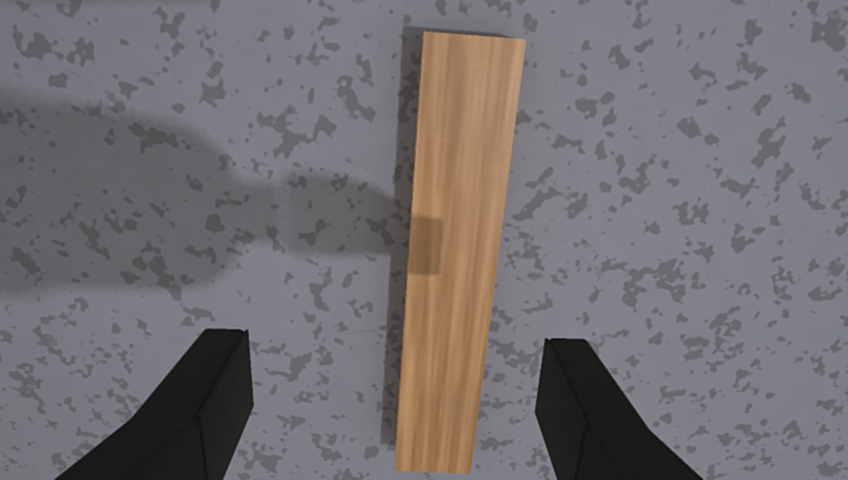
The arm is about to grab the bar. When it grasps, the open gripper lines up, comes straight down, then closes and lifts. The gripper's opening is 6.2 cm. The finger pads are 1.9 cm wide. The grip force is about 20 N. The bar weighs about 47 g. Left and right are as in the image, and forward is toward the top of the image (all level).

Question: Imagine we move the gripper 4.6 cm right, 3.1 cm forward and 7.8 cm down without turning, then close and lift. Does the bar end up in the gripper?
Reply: No

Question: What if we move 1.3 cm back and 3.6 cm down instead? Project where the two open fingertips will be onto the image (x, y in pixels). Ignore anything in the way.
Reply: [290, 335] and [508, 341]

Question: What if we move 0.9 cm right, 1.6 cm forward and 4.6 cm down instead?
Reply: [319, 226] and [538, 234]
